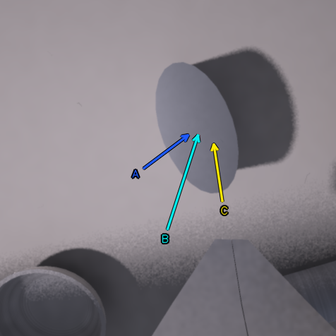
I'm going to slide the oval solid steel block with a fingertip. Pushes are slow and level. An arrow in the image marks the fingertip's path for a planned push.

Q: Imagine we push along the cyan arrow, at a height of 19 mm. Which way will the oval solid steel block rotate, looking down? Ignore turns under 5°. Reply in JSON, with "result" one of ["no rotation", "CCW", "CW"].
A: {"result": "CCW"}
